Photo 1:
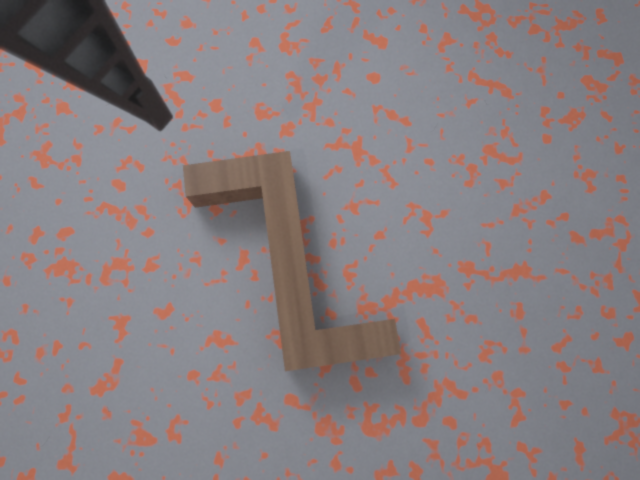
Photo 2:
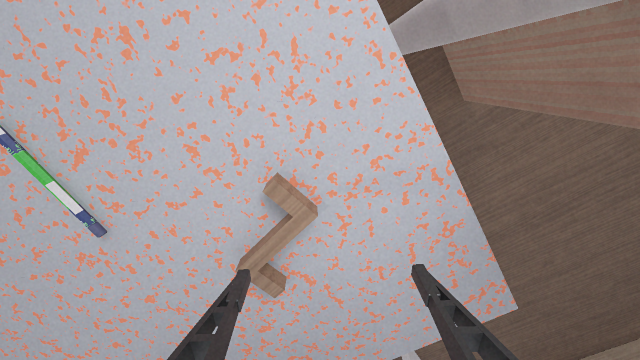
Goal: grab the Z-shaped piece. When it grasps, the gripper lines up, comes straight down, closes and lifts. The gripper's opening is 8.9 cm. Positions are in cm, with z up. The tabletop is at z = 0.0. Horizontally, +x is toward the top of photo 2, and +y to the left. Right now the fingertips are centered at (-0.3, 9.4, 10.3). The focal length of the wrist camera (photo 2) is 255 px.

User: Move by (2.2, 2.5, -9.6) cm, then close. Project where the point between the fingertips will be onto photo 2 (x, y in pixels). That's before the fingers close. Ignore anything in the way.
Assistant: (297, 173)

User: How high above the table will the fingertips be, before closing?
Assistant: 0.7 cm

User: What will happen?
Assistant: A finger catches its edge, and pushes it aside.

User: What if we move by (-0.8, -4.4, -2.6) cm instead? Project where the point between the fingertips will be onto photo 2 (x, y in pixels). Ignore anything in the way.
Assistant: (395, 254)

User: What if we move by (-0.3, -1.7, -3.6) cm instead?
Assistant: (352, 238)
